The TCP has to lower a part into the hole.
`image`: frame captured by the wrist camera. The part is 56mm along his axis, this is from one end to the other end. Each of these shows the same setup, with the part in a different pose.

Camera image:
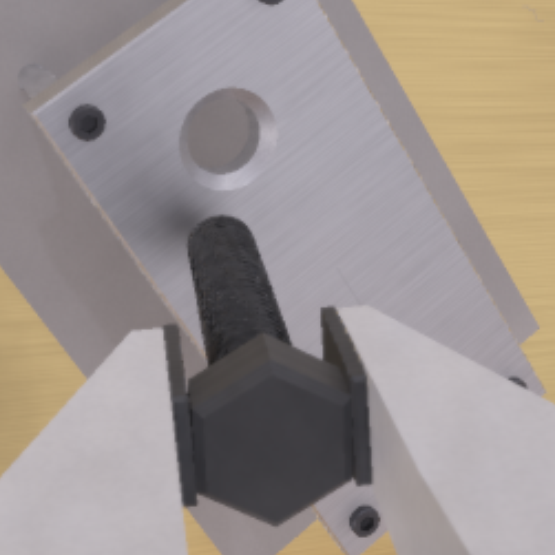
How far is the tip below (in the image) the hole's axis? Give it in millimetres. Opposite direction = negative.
14.1
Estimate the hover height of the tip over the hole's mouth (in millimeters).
5.6 mm

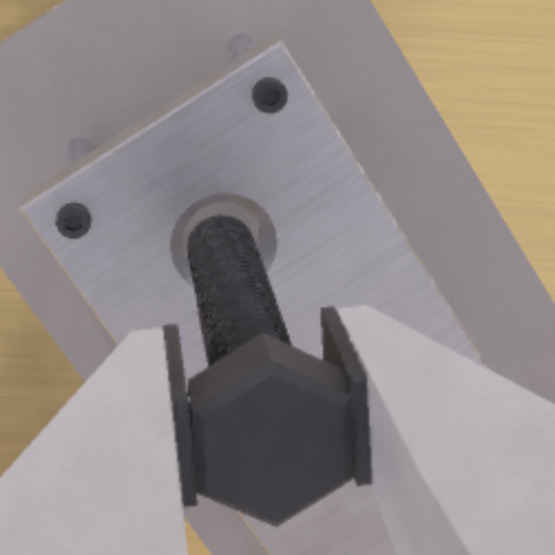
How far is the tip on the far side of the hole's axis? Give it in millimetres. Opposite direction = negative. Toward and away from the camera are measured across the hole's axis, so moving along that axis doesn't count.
-0.2
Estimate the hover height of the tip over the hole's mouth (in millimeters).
0.9 mm

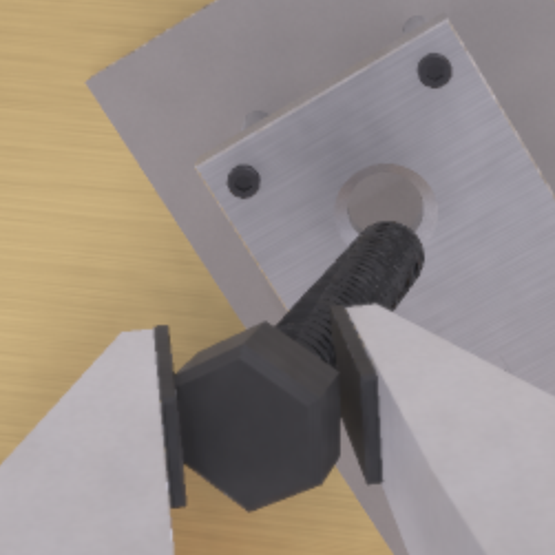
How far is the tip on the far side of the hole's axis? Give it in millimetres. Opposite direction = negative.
2.1
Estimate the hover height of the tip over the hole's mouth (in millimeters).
11.2 mm

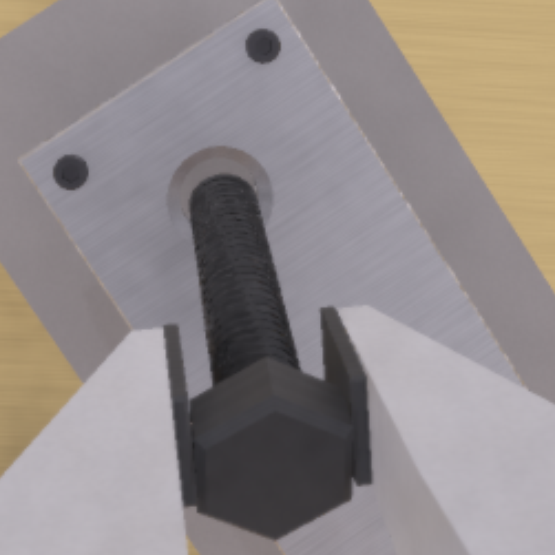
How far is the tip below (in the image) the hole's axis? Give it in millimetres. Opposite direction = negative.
0.0
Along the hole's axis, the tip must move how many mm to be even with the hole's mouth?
Hard to tell from nearly end-on: about 0 to 14 mm. A look from the side would settle it.

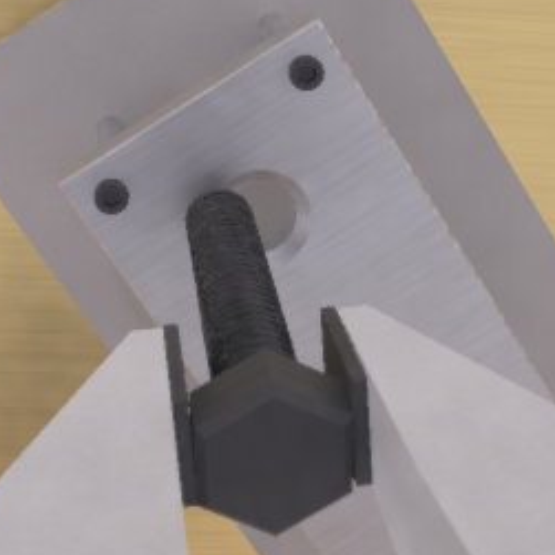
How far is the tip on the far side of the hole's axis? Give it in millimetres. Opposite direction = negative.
-3.1
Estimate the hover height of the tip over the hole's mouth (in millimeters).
2.7 mm

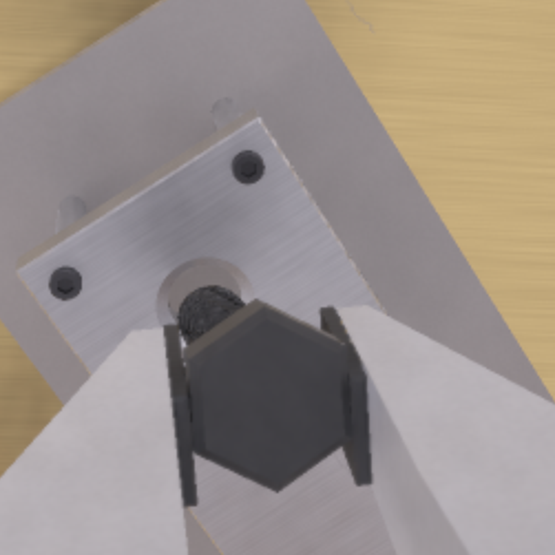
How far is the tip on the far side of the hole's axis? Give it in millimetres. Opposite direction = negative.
-3.2
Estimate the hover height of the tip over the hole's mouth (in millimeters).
12.7 mm

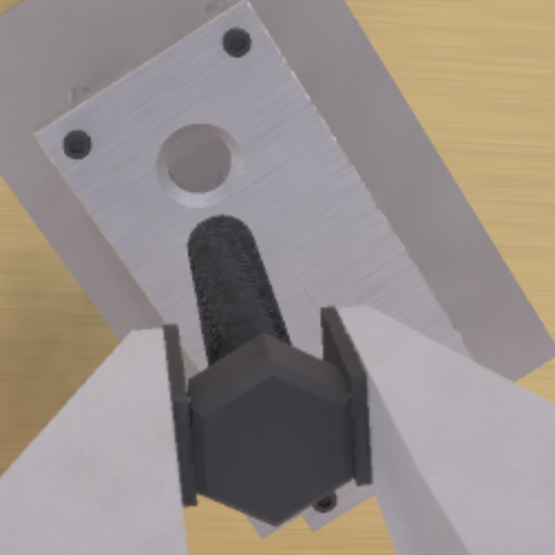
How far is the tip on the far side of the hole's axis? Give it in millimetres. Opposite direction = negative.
0.0
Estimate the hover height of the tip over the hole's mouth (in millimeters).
40.4 mm

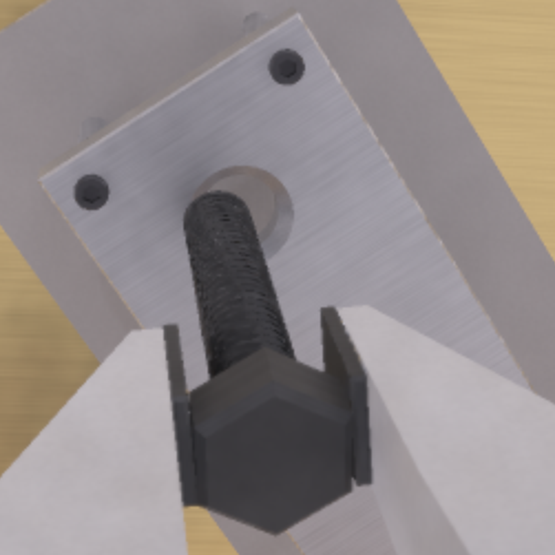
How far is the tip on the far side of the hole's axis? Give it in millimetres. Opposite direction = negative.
-1.3
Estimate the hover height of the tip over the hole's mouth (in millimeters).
2.2 mm
